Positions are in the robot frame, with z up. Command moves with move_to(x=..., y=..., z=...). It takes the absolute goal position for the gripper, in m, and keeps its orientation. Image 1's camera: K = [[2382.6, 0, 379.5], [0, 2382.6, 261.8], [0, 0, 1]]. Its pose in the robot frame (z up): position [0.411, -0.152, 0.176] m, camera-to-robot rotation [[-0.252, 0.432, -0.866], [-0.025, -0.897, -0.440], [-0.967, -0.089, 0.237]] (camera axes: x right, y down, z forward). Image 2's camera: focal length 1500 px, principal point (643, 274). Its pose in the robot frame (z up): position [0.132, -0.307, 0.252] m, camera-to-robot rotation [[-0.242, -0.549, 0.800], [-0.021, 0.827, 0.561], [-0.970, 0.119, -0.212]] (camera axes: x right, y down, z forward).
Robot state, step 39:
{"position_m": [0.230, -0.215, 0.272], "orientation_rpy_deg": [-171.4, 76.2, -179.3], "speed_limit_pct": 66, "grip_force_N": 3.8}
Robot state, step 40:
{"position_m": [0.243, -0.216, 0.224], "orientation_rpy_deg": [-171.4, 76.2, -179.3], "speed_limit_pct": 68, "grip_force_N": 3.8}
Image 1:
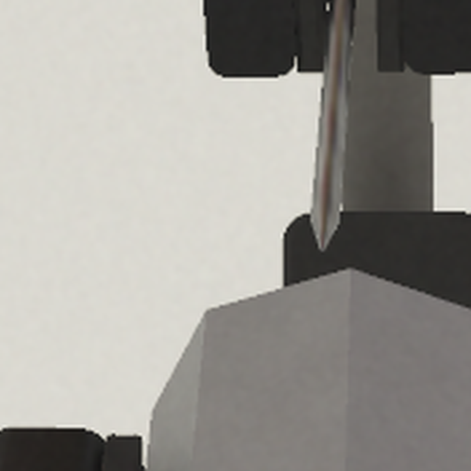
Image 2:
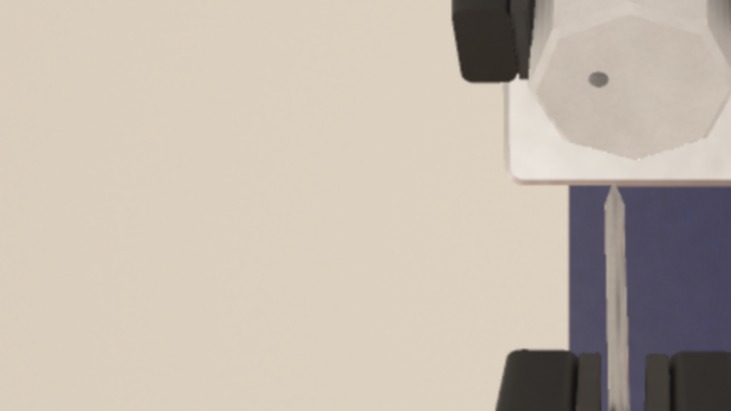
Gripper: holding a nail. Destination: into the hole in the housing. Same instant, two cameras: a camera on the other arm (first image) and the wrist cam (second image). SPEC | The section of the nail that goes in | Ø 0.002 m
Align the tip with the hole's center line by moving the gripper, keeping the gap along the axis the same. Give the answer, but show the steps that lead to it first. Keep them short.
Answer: Now at [0.243, -0.216, 0.224]
Move by [0.000, -0.001, 0.002]
x: 0.243 + 0.000 = 0.243
y: -0.216 - 0.001 = -0.217
z: 0.224 + 0.002 = 0.226
=> move_to(x=0.243, y=-0.217, z=0.226)

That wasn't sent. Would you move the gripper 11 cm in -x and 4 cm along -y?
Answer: move_to(x=0.133, y=-0.256, z=0.224)
